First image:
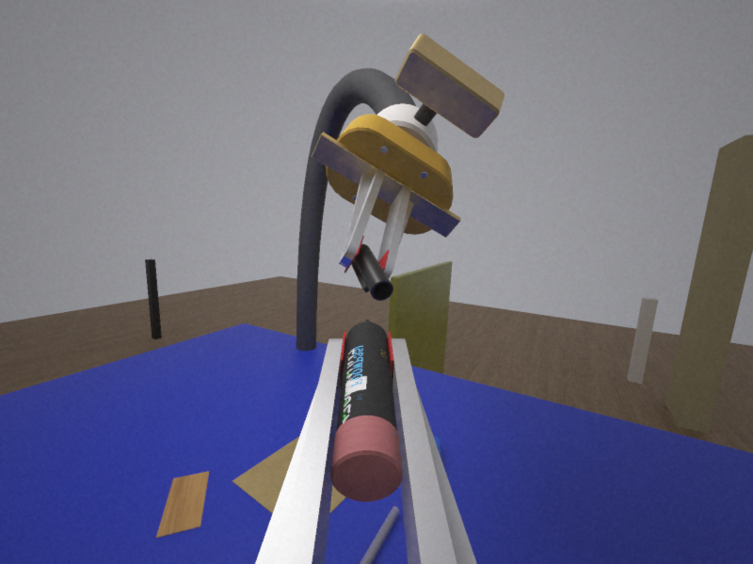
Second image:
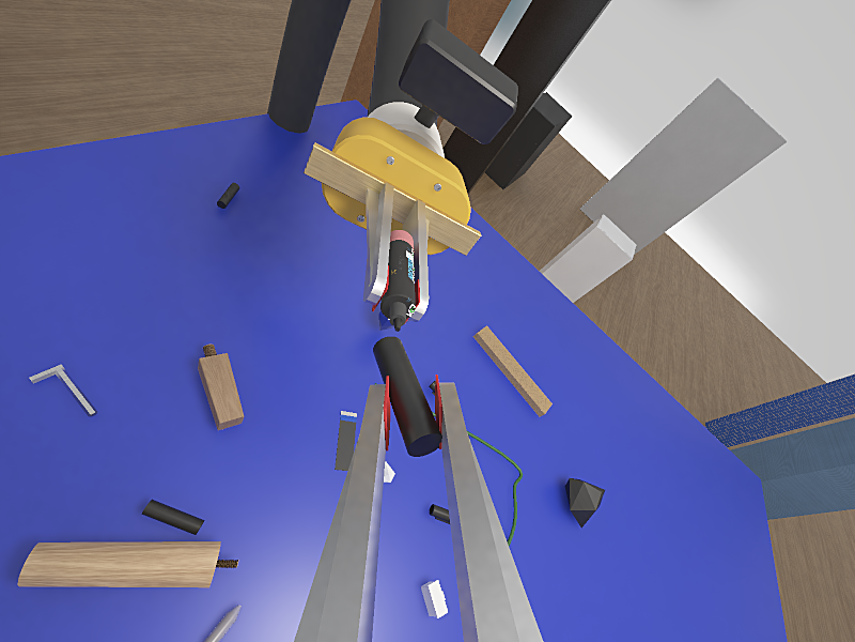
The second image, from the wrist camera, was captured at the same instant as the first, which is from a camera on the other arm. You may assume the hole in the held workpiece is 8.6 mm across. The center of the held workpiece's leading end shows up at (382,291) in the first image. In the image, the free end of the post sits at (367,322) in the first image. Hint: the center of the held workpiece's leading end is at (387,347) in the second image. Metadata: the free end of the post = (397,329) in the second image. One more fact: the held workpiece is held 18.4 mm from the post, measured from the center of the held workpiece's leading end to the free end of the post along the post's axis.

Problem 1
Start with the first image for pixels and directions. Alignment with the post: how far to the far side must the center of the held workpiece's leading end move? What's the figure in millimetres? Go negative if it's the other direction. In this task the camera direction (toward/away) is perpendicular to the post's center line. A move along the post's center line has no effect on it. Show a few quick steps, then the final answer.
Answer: The first image: leading end at (382,291), post at (367,322)
The second image: leading end at (387,347), post at (397,329)
Let g be the gap along the axis, d the offset away from the first image's camera, and s the offset to the right in the first image
s ≈ 7.3 mm
In the first image it looks 14.1 mm out along the axis: 0.48 g - 0.87 d + 0.05 s = 14.1
In the second image it looks 6.4 mm out along the axis: 0.68 g + 0.63 d - 0.36 s = 6.4
Solving: g = 18.5 mm, d = -5.6 mm
=> +5.6

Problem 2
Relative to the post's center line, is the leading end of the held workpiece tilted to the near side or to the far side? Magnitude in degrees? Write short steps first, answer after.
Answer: Leading end at (382,291)
30 mm back along its center line: (366,261)
If it were straight, that would be at (380,269)
The difference has a component of 8.6 px to the near side
At about 1.76 px/mm, that's 8.6 / 1.76 = 4.9 mm
Its tail end leans asin(4.9 / 30) = 9° that way, so its leading end points to the far side
=> far side, 9°

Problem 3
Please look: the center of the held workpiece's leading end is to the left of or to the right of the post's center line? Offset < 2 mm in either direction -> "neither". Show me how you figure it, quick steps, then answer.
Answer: Leading end at (382,291), post at (367,322)
Gap along the axis ≈ 18.4 mm
Pushed straight on, it lands at (384,309)
Its miss has a component of 17.7 px right
Scale that way ≈ 2.44 px/mm
Offset = 17.7 / 2.44 = 7.3 mm
=> right

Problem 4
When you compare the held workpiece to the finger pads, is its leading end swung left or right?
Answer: right
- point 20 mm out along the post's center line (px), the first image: (367,301)
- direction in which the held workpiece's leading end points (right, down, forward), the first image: [0.27, 0.50, -0.82]
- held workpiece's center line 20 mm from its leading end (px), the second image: (403,388)
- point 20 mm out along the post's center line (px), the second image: (396,366)
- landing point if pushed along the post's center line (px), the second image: (388,313)

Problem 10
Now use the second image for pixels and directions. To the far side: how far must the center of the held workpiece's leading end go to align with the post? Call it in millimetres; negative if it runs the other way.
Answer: +8.4

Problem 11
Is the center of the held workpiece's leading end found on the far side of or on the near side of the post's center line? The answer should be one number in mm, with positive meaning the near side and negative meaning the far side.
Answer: +8.4

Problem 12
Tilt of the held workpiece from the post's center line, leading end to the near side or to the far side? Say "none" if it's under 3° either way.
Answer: none

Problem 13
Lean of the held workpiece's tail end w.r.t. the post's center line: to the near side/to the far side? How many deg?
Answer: near side, 2°
